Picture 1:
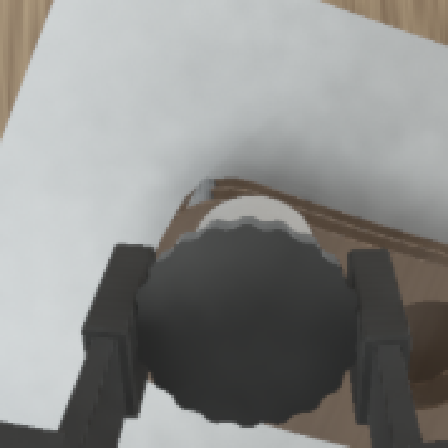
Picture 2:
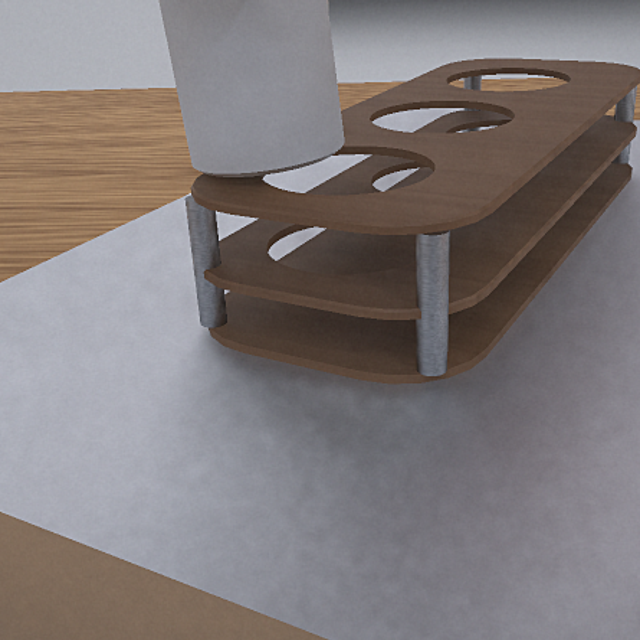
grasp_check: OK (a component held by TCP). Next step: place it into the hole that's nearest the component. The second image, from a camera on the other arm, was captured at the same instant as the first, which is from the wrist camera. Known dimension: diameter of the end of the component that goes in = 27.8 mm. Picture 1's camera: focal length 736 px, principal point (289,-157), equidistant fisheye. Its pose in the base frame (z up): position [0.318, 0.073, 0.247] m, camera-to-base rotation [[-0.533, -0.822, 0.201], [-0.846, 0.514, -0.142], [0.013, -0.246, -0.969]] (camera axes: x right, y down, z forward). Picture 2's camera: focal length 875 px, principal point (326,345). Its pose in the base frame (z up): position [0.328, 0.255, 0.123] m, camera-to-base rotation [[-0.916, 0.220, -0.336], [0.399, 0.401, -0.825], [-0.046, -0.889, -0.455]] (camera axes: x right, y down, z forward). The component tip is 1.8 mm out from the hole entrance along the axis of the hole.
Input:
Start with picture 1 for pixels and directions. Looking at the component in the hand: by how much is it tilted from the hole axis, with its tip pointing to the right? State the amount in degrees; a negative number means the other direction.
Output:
0

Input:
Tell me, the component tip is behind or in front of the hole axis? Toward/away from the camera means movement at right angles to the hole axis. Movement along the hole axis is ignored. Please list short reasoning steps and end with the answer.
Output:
Picture 1: tip at (253,253), hole at (250,307)
Picture 2: tip at (269,157), hole at (347,168)
Let g be the gap along the axis, d the offset away from picture 1's camera, and s the offset to the right in picture 1
s ≈ -0.6 mm
In picture 1 it looks -12.7 mm out along the axis: 0.37 g + 0.93 d = -12.7
In picture 2 it looks 2.6 mm out along the axis: 0.96 g - 0.07 d + 0.26 s = 2.6
Solving: g = 1.8 mm, d = -14.4 mm
Answer: in front

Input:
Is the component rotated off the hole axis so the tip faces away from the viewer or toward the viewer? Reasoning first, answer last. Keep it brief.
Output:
Tip at (253,253)
50 mm back along its center line: (248,317)
If it were straight, that would be at (243,342)
The difference has a component of 24.5 px toward the viewer
At about 5.35 px/mm, that's 24.5 / 5.35 = 4.6 mm
Its back end leans asin(4.6 / 50) = 5° that way, so its tip points away from the viewer
Answer: away
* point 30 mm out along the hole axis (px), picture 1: (244,361)
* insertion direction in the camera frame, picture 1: [-0.01, 0.25, 0.97]
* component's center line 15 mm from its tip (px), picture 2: (255,72)
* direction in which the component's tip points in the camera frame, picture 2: [0.13, 0.89, 0.43]
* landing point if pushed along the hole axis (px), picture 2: (270,167)
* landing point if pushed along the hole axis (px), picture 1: (254,251)
